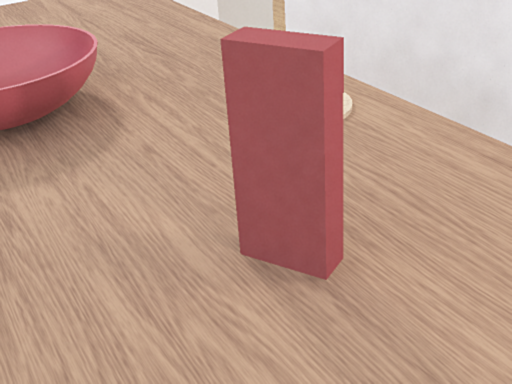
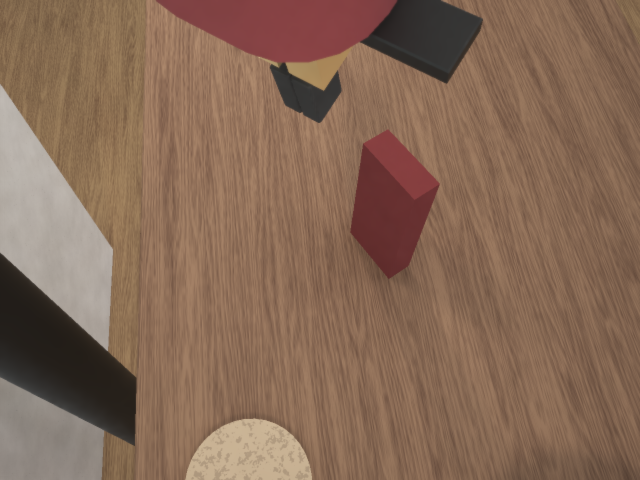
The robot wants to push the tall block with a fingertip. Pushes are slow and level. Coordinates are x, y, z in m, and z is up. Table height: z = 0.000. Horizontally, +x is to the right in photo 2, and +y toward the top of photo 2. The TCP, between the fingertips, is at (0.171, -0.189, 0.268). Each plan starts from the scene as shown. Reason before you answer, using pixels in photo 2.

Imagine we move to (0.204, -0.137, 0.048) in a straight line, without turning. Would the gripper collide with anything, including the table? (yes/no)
Path of the gripper's tip: (313, 97) to (351, 239)
Height above the table: 0.268 m to 0.048 m
Nothing is in the way.
Answer: no

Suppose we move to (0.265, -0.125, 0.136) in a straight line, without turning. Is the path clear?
Path of the gripper's tip: (313, 97) to (453, 162)
Height above the table: 0.268 m to 0.136 m
Nothing is in the way.
Answer: Yes
